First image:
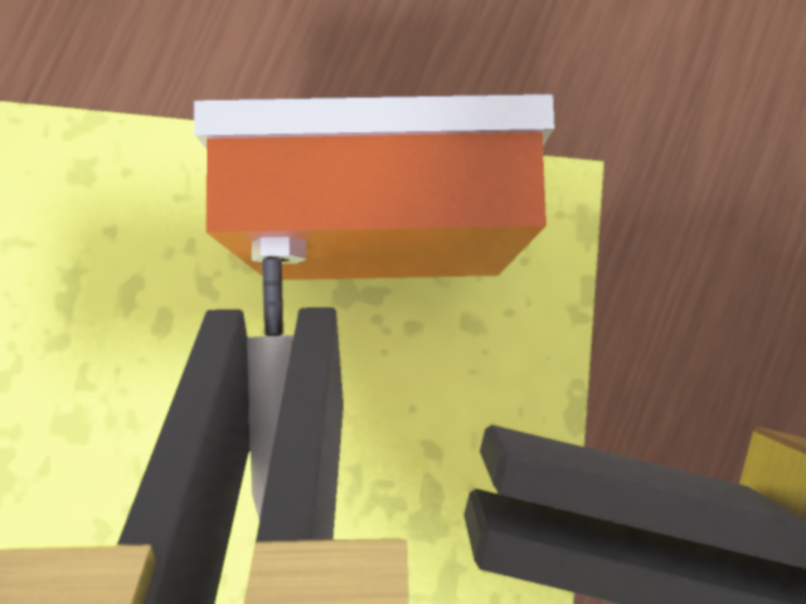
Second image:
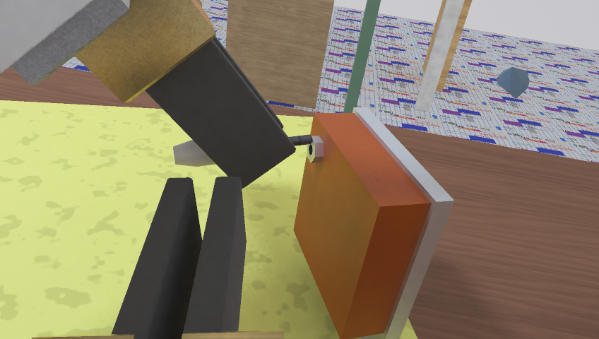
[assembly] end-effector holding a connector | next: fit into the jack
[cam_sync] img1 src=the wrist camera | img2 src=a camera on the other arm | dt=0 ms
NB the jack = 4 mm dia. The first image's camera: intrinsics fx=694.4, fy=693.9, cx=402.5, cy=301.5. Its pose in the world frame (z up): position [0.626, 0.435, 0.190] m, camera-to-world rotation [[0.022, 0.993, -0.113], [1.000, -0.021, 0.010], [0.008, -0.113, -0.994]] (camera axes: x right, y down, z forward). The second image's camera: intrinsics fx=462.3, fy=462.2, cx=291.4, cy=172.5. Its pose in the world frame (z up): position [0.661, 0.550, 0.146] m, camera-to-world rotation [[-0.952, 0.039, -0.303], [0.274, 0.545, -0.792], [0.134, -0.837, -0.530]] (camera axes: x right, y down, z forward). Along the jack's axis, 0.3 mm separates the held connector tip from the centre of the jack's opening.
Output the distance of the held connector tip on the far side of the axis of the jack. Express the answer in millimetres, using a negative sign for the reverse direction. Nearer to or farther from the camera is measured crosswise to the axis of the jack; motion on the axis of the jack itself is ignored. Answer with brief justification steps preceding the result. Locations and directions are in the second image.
The second image: leading end at (311, 139), jack at (310, 149)
The first image: leading end at (271, 257), jack at (278, 259)
Let g be the gap along the axis, d the offset away from the second image's camera, and s the offset downward in the second image
s ≈ -3.8 mm
In the second image it looks -0.3 mm out along the axis: 0.94 g + 0.34 d = -0.3
In the first image it looks -1.2 mm across the axis (right is positive): -0.77 d + 0.64 s = -1.2
Solving: g = 0.3 mm, d = -1.6 mm
Answer: -1.6

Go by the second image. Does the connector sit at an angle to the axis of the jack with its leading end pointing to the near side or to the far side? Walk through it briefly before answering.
If it were straight, the connector would be seen about 70° from end-on
It's seen about 73° from end-on
Its tail end leans 73 - 70 = 3° to the far side, so its leading end points to the near side
Answer: Near side

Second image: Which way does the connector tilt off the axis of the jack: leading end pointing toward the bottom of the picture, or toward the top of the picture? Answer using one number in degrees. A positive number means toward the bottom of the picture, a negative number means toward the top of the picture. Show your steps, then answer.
Leading end at (311, 139)
30 mm back along its center line: (228, 149)
If it were straight, that would be at (228, 140)
The difference has a component of 8.4 px toward the bottom of the picture
At about 2.92 px/mm, that's 8.4 / 2.92 = 2.9 mm
Its tail end leans asin(2.9 / 30) = 6° that way, so its leading end points toward the top of the picture
Answer: -6

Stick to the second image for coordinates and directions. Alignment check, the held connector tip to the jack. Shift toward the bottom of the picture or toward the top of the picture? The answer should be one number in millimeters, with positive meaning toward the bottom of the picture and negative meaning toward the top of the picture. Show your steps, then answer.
Leading end at (311, 139), jack at (310, 149)
Gap along the axis ≈ 0.3 mm
Pushed straight in, it lands at (312, 139)
Its miss has a component of 10.5 px toward the top of the picture
Scale that way ≈ 2.76 px/mm
Offset = 10.5 / 2.76 = 3.8 mm
Answer: +3.8

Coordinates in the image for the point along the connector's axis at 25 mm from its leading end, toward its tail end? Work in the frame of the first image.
(275, 398)

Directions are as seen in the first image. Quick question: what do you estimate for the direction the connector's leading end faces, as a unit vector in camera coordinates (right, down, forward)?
[-0.03, -1.00, 0.01]

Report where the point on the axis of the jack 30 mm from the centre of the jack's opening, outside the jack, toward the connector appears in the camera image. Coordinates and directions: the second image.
(228, 151)

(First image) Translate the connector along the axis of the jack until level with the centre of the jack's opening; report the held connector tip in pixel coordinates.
(271, 255)

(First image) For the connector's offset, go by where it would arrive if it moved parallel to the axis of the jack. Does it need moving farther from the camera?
Yes.

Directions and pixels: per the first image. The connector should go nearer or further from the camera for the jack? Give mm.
Further, 3.9 mm.
